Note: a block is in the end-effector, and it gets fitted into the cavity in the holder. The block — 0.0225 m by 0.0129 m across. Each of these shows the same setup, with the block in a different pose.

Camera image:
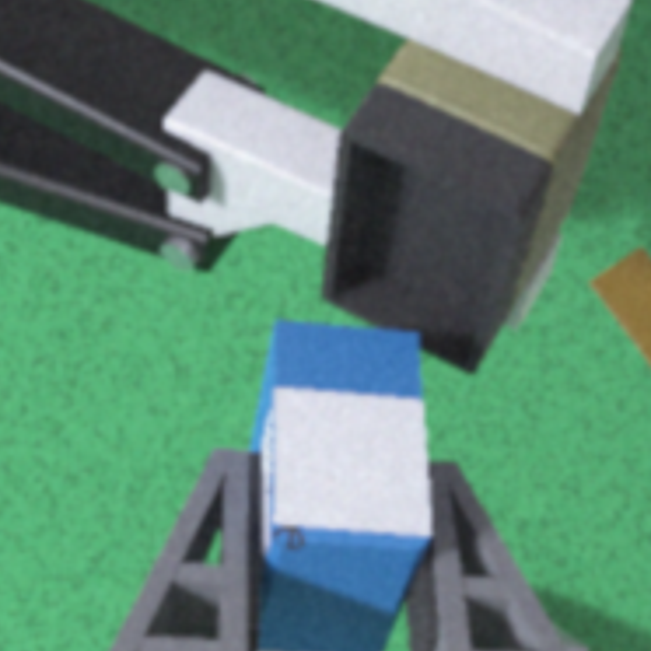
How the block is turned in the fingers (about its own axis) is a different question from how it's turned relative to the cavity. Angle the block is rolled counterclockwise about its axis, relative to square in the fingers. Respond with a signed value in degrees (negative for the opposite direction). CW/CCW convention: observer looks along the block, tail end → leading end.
-3

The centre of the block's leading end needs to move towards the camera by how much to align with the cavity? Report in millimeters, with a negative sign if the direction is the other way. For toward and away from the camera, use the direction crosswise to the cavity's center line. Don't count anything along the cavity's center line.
12.6

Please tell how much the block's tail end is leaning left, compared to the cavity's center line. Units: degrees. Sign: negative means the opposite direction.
-26

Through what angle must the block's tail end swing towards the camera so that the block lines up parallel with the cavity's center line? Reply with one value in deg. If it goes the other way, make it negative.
-16

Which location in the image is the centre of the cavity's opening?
(412, 260)

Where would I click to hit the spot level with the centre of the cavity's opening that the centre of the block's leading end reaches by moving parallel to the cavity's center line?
(376, 321)

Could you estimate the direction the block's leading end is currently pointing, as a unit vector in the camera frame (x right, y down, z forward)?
[0.04, -0.81, 0.58]

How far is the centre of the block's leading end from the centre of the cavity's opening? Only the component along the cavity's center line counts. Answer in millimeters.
10.0 mm

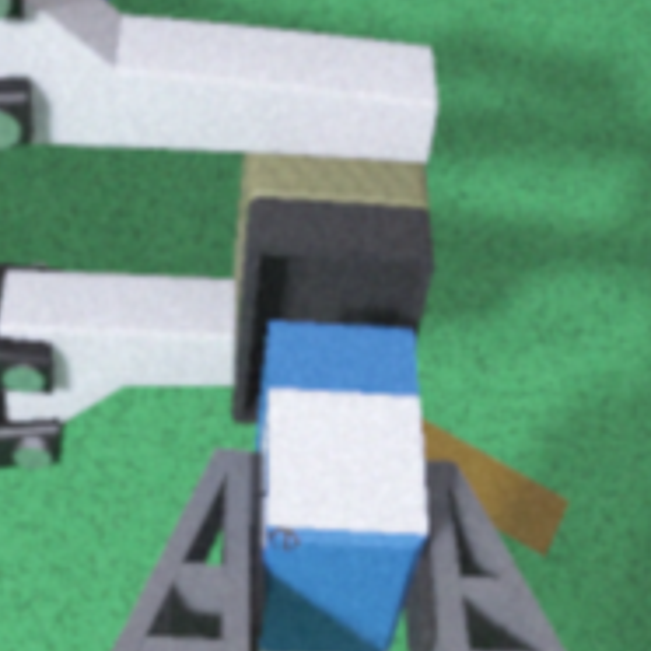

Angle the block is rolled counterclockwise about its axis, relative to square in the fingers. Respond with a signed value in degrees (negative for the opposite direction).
0

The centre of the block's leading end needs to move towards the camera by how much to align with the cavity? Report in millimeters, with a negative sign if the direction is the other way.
0.0

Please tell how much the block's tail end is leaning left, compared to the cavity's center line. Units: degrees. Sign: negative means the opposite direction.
0

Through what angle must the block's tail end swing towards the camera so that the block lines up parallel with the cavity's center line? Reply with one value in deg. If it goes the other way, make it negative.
0

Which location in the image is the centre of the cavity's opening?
(327, 345)

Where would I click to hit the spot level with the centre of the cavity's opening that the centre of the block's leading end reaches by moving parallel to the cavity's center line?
(327, 345)

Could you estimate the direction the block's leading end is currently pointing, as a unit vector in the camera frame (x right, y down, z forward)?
[0.04, -0.81, 0.58]

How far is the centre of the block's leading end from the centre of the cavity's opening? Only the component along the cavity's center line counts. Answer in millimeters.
6.4 mm

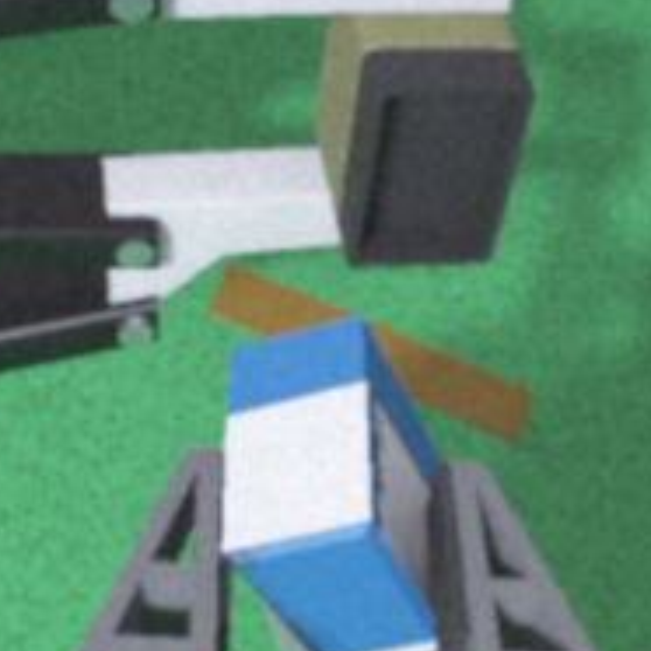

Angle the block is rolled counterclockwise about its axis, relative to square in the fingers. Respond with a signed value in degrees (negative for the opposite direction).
28

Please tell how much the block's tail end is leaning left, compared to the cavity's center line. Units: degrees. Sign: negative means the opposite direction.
8

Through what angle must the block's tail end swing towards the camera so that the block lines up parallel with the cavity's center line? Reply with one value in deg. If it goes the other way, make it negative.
-3

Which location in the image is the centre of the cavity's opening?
(437, 182)

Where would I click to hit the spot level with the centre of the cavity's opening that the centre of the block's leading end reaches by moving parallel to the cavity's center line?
(297, 196)

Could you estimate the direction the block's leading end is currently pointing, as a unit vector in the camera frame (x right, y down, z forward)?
[0.04, -0.81, 0.58]

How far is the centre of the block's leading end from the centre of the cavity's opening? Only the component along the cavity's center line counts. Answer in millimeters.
27.6 mm

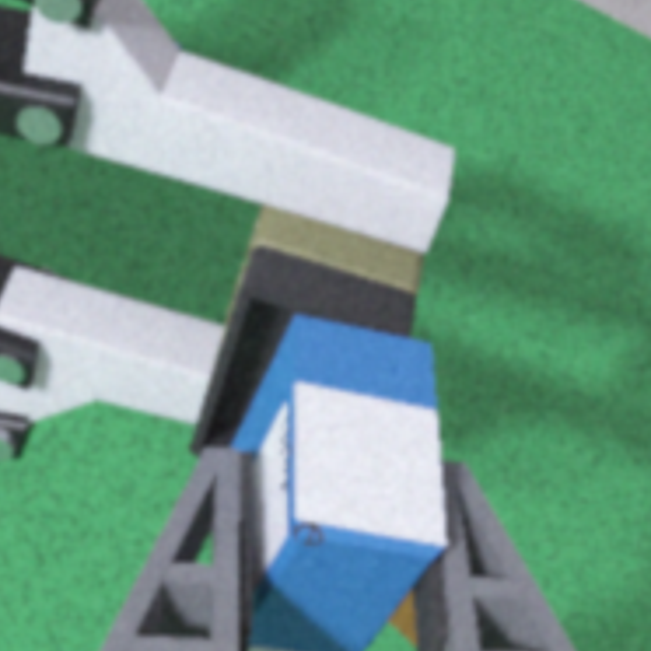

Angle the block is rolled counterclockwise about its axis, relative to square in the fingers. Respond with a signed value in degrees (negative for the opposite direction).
-13

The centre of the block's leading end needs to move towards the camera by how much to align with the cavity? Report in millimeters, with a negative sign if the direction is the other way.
-9.3

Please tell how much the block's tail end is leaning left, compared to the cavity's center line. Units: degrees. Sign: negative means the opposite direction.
-10

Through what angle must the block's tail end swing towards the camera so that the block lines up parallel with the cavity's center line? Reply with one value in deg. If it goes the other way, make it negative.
4

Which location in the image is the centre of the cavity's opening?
(293, 399)

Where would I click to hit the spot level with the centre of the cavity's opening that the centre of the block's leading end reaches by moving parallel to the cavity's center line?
(334, 344)

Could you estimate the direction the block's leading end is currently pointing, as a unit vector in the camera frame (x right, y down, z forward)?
[0.04, -0.81, 0.58]

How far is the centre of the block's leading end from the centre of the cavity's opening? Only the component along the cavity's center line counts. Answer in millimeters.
7.3 mm

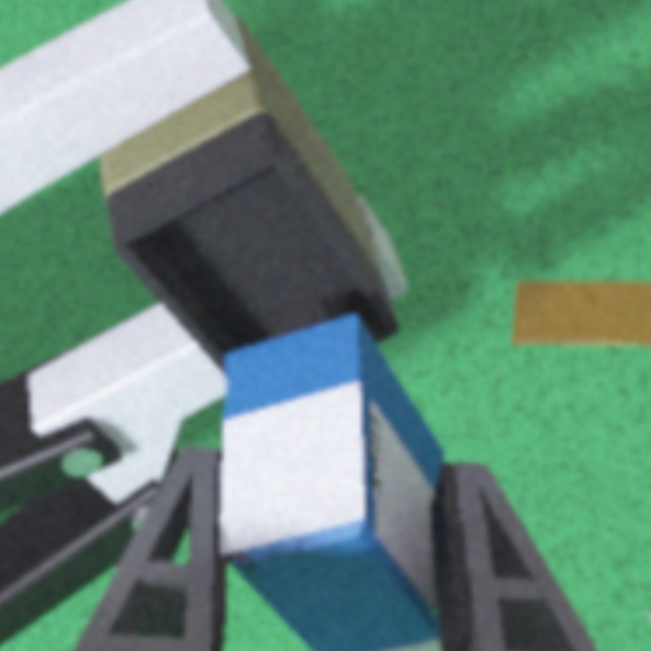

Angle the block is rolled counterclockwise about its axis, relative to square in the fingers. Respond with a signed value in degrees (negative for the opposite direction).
30

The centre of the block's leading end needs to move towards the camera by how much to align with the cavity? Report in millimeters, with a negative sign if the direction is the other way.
10.5

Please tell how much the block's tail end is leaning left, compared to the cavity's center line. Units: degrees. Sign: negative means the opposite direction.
11

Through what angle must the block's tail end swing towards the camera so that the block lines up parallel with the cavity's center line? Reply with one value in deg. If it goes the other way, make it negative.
2

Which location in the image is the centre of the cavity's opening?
(263, 288)

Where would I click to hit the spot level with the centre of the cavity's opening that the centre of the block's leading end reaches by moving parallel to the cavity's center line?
(327, 350)

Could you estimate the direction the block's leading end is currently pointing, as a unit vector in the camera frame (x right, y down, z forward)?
[0.04, -0.81, 0.58]

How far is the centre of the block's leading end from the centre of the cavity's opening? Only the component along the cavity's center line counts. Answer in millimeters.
6.4 mm
